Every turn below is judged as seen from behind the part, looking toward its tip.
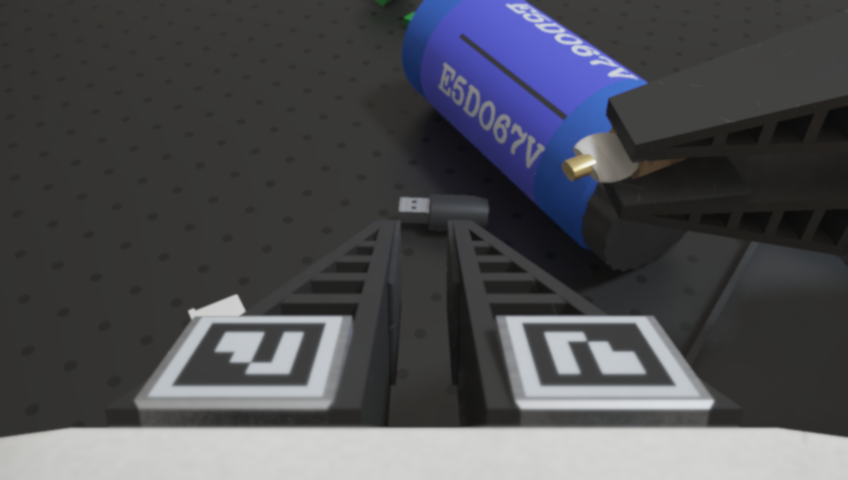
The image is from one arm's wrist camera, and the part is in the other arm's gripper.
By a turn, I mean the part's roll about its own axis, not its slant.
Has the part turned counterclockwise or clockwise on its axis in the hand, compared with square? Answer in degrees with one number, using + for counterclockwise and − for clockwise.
16
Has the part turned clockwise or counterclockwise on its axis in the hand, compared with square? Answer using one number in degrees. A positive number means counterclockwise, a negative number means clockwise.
16
